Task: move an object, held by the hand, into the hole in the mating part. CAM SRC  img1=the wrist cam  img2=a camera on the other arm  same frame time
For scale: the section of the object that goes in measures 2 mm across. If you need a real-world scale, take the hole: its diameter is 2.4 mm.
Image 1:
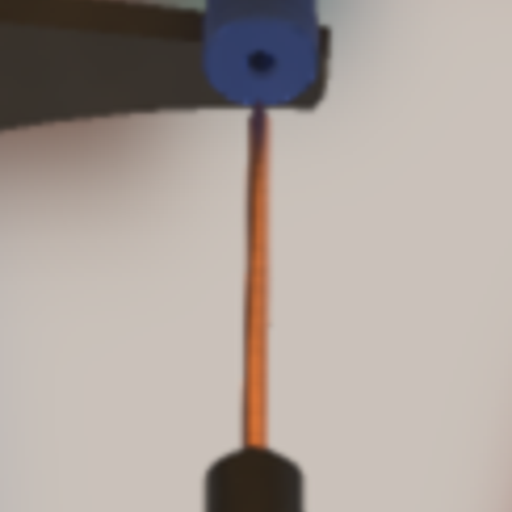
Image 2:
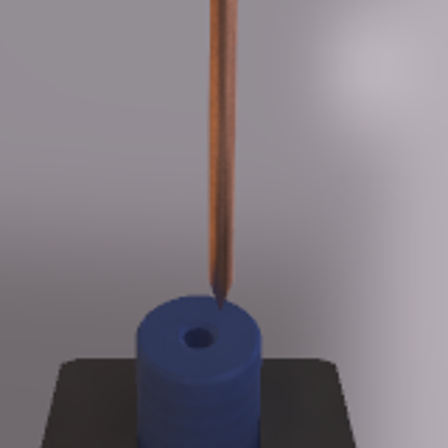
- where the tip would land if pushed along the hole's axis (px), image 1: (259, 80)
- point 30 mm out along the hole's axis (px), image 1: (257, 321)
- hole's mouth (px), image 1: (260, 64)
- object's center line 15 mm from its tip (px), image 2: (222, 145)
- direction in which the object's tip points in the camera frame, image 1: [0.03, -0.70, 0.71]
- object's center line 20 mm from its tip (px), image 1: (257, 266)
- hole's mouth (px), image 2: (198, 334)
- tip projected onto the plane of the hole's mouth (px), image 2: (220, 335)
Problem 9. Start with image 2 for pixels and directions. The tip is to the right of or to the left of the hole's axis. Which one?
right
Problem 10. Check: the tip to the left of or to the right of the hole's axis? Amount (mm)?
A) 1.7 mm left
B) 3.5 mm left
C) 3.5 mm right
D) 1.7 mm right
D
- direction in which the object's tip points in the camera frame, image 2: [0.00, 0.92, 0.39]
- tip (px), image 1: (259, 99)
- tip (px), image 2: (220, 308)
